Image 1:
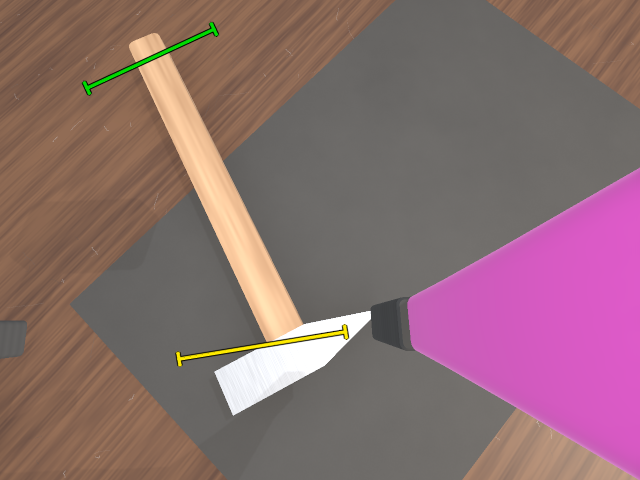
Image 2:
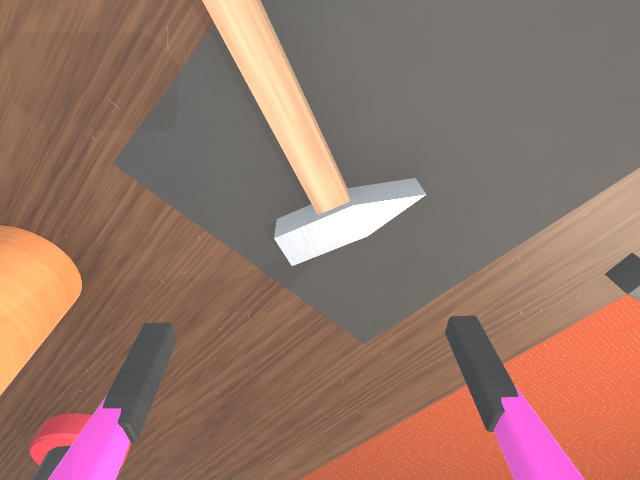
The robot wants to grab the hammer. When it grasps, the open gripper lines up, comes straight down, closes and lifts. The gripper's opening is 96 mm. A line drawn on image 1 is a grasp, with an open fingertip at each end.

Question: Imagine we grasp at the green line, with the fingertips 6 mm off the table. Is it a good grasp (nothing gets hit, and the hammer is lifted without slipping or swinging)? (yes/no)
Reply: no
